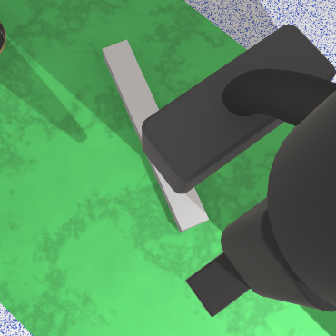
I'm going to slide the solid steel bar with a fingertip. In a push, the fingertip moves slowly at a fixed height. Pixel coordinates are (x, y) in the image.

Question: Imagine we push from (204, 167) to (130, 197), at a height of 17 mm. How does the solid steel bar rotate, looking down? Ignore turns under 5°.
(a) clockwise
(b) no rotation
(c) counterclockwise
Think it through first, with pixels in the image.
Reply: In the image, it goes mostly left.
The center of mass is at (152, 133).
The push's line passes below the center of mass.
Pushing left, below the center of mass, turns it clockwise.
Answer: a
